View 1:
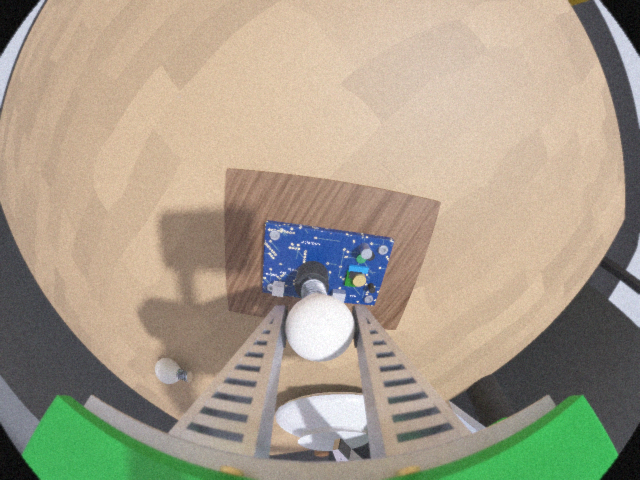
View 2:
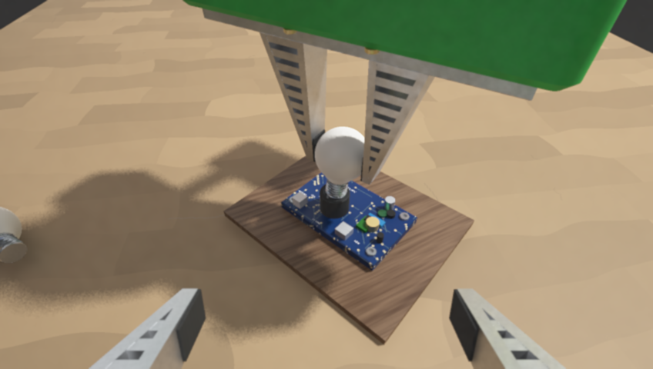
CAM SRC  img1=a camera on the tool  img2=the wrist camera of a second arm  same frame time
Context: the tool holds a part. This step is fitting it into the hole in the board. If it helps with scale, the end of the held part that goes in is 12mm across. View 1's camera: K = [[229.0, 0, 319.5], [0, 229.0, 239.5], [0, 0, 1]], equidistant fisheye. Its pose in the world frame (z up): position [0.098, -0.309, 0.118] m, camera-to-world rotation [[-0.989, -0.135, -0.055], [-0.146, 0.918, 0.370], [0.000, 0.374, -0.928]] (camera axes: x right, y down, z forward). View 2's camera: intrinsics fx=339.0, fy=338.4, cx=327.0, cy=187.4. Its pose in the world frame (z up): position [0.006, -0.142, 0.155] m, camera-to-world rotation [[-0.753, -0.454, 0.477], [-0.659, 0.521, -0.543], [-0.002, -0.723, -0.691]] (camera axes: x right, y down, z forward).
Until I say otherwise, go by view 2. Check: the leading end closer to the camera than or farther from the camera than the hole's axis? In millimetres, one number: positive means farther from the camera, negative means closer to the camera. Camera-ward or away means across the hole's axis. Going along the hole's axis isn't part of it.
-0.3
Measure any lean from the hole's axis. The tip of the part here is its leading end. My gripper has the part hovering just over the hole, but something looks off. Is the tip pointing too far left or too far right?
Too far left.
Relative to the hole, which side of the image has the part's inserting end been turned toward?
Left
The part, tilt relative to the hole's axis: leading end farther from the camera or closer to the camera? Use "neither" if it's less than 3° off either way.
Farther
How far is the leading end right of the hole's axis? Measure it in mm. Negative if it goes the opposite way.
0.6
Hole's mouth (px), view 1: (311, 288)
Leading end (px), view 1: (313, 288)
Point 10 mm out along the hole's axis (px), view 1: (311, 300)
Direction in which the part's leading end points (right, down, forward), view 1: [-0.12, -0.38, 0.92]
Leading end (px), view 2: (335, 191)
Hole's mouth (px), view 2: (334, 191)
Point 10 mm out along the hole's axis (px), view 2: (335, 178)
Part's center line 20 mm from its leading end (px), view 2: (340, 165)
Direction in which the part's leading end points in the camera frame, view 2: [-0.09, 0.66, 0.74]
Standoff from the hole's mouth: 0.8 mm
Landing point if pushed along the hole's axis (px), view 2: (335, 192)
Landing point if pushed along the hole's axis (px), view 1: (313, 287)
